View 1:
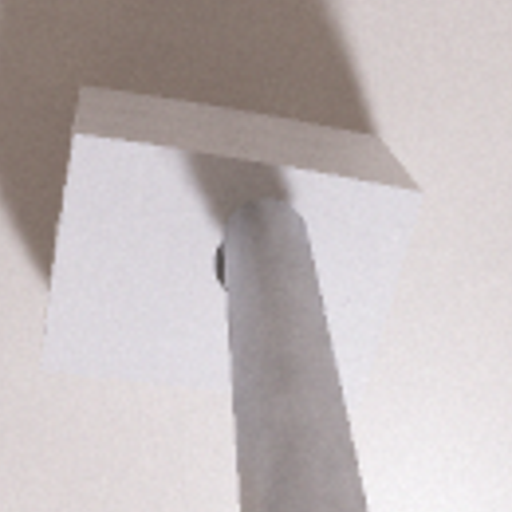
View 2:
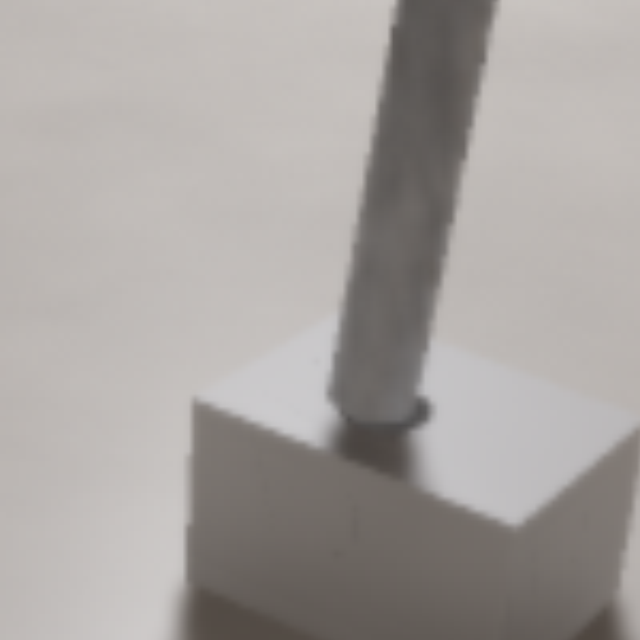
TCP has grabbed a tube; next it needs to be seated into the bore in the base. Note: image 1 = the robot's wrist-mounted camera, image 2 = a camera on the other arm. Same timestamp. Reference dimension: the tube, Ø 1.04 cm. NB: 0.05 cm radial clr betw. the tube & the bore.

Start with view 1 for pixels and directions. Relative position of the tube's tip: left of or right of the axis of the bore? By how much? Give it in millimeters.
1.6 mm right

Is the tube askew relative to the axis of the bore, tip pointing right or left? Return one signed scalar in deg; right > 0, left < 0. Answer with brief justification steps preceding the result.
Tip at [265, 237]
50 mm back along its center line: [299, 484]
If it were straight, that would be at [341, 455]
The difference has a component of 49.0 px left
At about 11.94 px/mm, that's 49.0 / 11.94 = 4.1 mm
Its rear end leans asin(4.1 / 50) = 5° that way, so its tip points right
Answer: 5

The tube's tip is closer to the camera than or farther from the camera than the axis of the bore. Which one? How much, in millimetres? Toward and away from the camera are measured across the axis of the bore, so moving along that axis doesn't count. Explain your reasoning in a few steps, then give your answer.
View 1: tip at [265, 237], bore at [259, 262]
View 2: tip at [371, 401], bore at [385, 407]
Let g be the gap along the axis, d the offset away from view 1's camera, and s the offset to the right in view 1
s ≈ 1.6 mm
In view 1 it looks -2.7 mm out along the axis: 0.4 g + 0.92 d - 0.01 s = -2.7
In view 2 it looks 0.6 mm out along the axis: 0.88 g + 0.48 d = 0.6
Solving: g = 3.0 mm, d = -4.2 mm
Answer: 4.2 mm closer
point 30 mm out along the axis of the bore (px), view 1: [295, 373]
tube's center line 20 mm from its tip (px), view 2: [400, 244]
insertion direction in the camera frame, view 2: [-0.11, 0.86, 0.50]
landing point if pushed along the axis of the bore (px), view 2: [369, 423]
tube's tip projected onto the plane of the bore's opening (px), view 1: [262, 229]
